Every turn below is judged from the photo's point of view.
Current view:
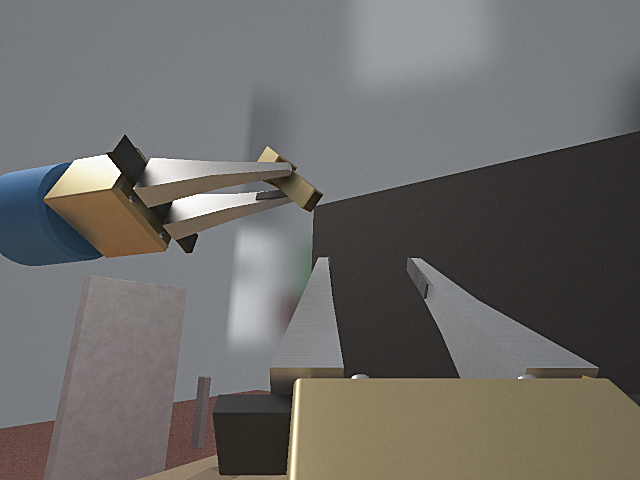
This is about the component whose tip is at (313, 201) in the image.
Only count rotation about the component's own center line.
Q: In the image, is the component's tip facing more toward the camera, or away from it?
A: toward

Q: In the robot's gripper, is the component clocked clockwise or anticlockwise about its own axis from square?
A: anticlockwise
